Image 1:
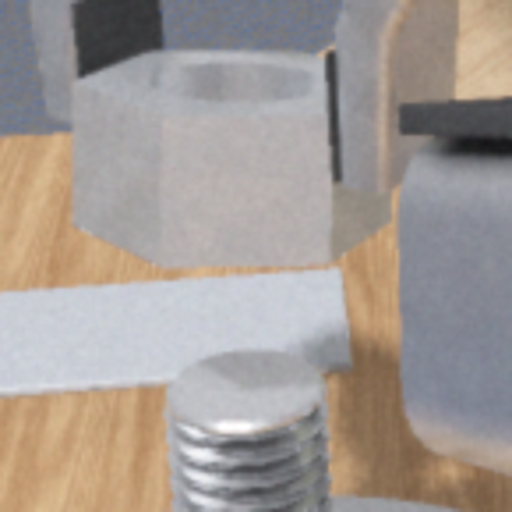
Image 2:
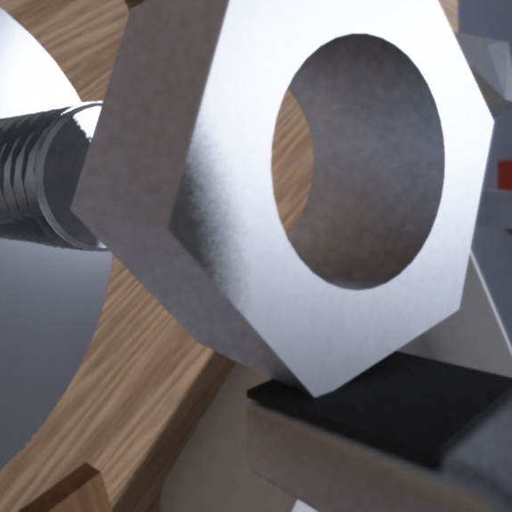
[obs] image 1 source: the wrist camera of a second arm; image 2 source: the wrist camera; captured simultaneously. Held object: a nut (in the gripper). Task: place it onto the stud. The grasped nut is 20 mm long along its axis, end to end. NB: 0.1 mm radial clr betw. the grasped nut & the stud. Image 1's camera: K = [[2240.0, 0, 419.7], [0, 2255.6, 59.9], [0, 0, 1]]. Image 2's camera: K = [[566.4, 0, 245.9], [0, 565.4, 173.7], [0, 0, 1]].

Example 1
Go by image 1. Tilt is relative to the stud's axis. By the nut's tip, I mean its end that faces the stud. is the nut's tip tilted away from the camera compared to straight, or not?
no
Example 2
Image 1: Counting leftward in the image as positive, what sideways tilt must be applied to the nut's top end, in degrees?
5°
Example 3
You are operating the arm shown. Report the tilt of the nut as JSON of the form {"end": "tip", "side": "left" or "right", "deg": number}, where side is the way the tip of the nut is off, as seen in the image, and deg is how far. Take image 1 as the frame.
{"end": "tip", "side": "left", "deg": 5}
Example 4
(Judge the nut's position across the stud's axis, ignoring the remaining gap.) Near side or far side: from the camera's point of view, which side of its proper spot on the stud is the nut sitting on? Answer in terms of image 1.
Near side
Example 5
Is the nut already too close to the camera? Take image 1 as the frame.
Yes
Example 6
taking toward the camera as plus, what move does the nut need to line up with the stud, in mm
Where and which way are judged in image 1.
-2.6 mm
